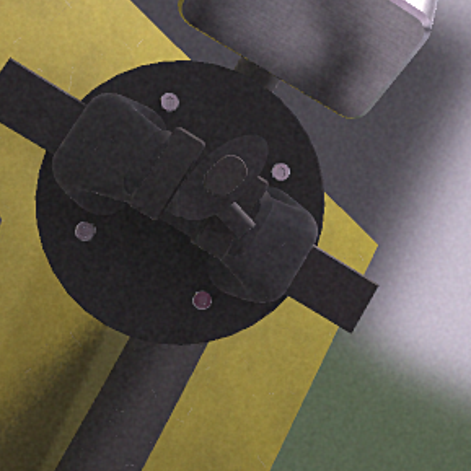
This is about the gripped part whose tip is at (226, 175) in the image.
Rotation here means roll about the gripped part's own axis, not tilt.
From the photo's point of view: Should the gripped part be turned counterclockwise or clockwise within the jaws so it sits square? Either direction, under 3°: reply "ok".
counterclockwise

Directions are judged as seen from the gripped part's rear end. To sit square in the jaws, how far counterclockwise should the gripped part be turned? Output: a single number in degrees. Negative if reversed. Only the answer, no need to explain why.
-15

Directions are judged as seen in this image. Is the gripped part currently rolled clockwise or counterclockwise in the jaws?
clockwise

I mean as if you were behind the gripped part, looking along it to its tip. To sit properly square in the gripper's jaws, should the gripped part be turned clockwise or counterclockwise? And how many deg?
clockwise, 15°
